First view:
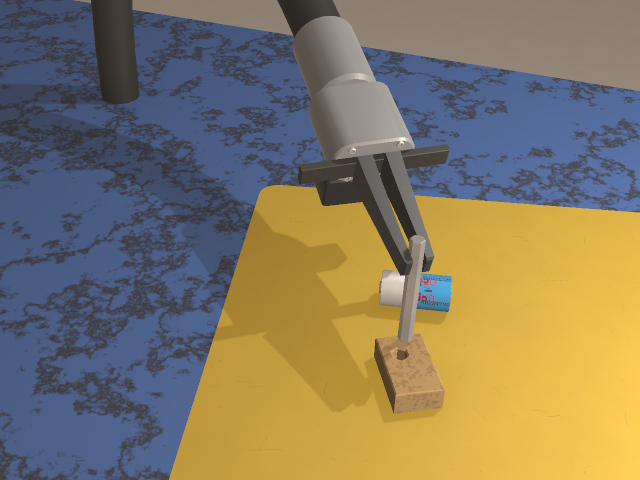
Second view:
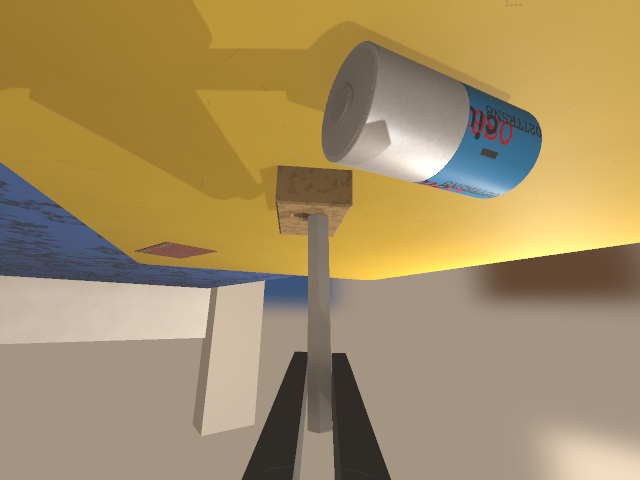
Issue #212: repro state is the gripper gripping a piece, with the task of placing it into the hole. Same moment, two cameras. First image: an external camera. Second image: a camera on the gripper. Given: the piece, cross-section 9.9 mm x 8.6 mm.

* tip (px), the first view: (404, 338)
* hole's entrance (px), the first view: (399, 353)
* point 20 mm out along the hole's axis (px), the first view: (402, 330)
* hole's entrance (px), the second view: (303, 217)
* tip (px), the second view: (318, 216)
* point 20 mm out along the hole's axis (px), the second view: (301, 259)
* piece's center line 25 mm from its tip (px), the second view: (318, 274)
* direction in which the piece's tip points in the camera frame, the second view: [-0.01, -0.96, 0.28]
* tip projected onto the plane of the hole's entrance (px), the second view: (318, 210)
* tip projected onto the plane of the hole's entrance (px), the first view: (404, 341)
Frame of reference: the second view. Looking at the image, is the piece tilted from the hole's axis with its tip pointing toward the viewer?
no
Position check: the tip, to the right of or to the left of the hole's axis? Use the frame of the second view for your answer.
right
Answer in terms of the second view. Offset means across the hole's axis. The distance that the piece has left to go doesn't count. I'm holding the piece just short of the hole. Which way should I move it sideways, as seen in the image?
Left.
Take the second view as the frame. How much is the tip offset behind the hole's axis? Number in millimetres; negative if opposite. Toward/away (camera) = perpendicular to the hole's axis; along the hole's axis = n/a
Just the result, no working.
-10
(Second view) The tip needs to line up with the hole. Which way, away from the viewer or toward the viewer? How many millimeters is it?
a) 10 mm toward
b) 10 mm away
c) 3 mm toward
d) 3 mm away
b
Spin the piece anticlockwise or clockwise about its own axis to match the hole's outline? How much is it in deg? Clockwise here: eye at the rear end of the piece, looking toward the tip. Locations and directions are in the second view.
6° clockwise
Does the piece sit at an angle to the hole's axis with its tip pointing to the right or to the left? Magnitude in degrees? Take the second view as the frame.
2° left
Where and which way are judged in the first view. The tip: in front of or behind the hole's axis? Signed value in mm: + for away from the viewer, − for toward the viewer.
12
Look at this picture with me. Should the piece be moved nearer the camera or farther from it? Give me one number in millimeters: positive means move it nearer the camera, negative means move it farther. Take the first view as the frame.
+12 mm
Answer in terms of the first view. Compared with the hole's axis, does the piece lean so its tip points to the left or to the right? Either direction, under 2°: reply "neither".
neither
